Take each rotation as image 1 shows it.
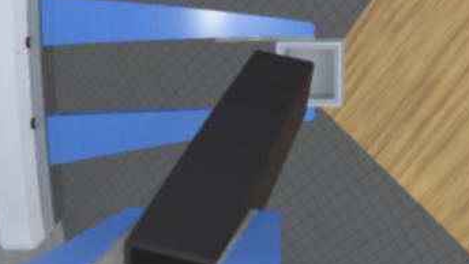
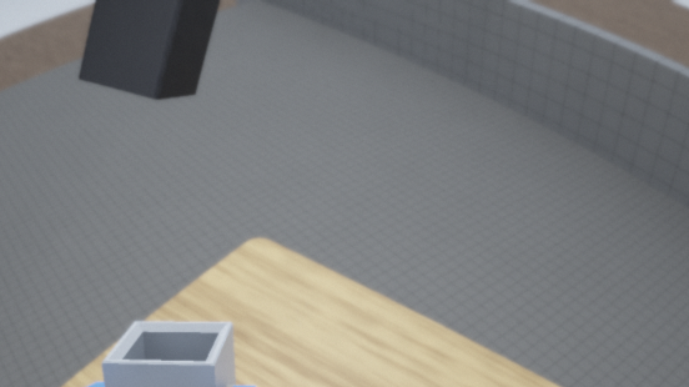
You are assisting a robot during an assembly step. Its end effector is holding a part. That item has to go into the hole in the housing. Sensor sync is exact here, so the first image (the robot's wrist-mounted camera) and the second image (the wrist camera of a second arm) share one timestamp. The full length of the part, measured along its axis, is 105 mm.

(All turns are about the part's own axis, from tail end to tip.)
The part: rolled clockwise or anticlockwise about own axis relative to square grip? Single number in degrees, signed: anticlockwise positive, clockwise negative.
-10.9
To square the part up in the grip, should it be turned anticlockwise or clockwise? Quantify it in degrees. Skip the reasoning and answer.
10.9° anticlockwise
